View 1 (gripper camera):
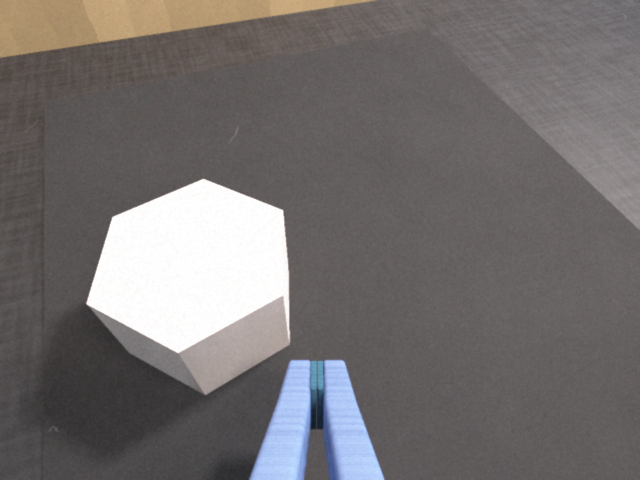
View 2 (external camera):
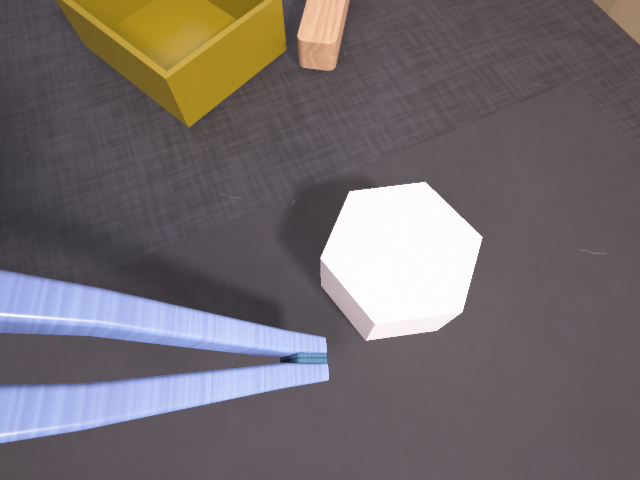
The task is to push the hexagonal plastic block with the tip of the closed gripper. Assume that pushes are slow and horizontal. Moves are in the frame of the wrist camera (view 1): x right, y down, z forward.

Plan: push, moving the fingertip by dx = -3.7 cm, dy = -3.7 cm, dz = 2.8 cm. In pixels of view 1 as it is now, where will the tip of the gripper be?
(217, 256)

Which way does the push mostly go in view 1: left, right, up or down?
up

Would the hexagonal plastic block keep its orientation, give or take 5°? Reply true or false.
false

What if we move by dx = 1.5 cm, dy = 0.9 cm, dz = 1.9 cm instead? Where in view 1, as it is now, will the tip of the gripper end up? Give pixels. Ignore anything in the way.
(359, 388)

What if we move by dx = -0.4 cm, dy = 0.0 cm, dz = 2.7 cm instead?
(307, 356)

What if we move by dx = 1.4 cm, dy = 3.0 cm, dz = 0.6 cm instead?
(361, 466)
